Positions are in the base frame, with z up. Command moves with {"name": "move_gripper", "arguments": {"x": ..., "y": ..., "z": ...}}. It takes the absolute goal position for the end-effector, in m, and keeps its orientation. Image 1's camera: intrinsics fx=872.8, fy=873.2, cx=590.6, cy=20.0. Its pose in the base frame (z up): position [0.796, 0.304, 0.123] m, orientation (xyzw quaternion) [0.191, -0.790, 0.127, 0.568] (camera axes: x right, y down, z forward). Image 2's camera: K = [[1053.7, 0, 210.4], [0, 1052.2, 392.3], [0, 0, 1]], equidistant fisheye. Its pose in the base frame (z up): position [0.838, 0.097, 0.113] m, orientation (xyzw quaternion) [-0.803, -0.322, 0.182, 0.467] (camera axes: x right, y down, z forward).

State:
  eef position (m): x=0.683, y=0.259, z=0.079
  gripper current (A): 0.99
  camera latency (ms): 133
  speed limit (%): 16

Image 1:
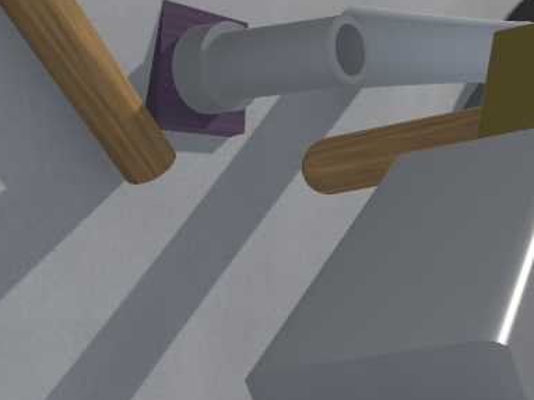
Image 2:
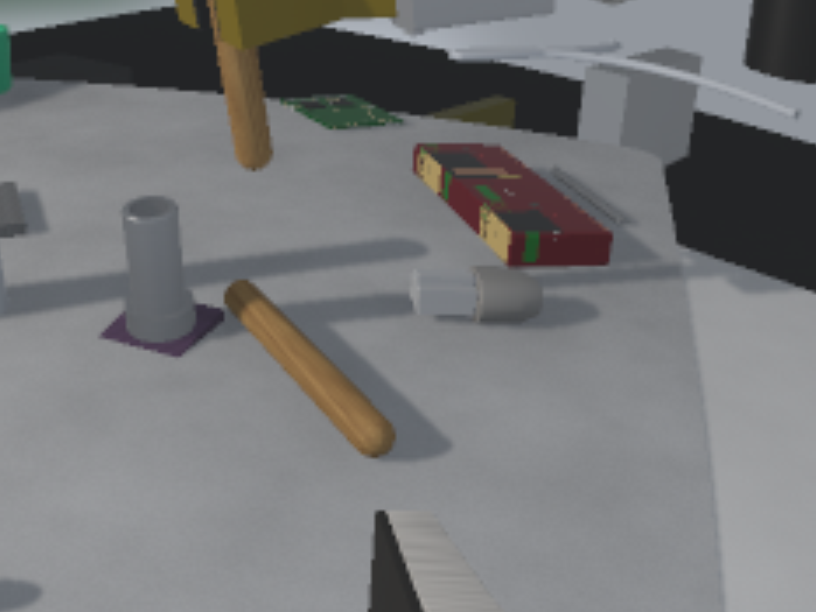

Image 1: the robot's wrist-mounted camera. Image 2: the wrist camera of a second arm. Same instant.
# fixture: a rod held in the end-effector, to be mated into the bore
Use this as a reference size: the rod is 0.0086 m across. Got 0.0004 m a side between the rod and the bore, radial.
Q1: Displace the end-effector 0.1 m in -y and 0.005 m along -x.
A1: {"name": "move_gripper", "arguments": {"x": 0.678, "y": 0.159, "z": 0.079}}
